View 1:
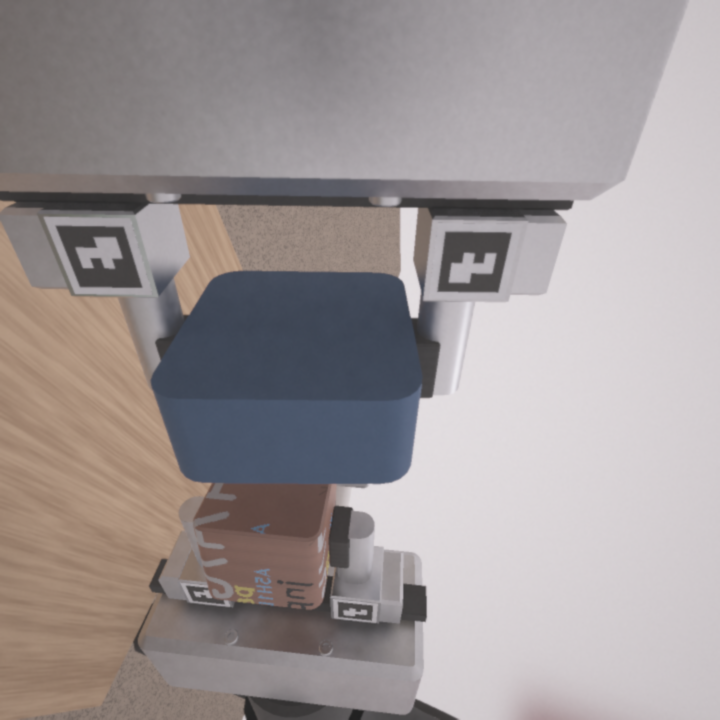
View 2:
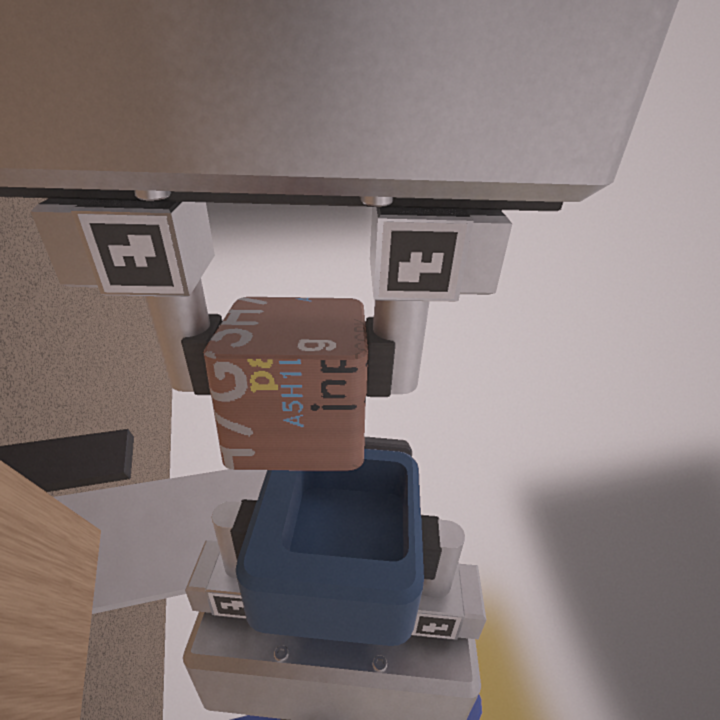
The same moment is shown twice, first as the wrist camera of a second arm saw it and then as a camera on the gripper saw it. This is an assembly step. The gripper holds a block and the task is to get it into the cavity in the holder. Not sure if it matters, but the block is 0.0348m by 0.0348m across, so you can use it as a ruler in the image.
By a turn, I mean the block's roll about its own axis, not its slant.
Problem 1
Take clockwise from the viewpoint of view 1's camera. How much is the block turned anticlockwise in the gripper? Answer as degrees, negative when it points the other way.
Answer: 0
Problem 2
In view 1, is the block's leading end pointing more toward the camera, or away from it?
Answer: Toward
